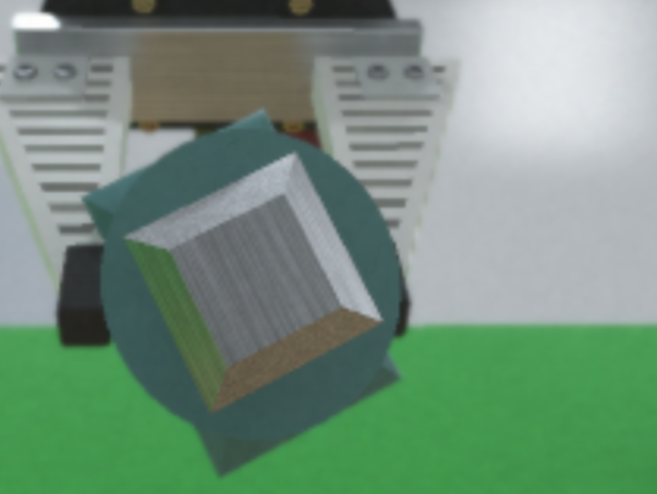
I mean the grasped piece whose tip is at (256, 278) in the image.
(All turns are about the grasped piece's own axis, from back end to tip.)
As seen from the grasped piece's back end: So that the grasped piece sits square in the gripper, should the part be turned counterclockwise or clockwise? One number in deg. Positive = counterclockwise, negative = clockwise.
26
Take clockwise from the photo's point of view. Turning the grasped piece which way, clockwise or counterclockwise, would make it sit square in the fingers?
clockwise
